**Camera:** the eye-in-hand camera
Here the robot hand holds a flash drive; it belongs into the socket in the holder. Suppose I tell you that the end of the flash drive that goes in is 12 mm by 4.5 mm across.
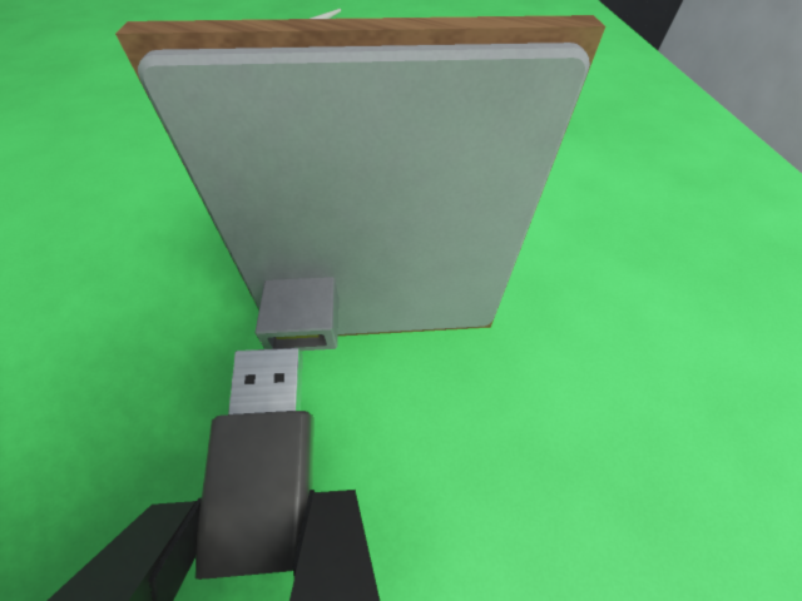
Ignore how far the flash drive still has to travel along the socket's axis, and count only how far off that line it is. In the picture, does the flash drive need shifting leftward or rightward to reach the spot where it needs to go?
It needs shifting rightward.
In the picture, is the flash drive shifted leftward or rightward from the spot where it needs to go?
It's shifted leftward.
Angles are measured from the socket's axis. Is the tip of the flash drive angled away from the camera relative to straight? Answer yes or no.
no
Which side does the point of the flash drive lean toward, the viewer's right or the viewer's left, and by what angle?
The viewer's left, 4°
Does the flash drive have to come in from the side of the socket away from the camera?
No
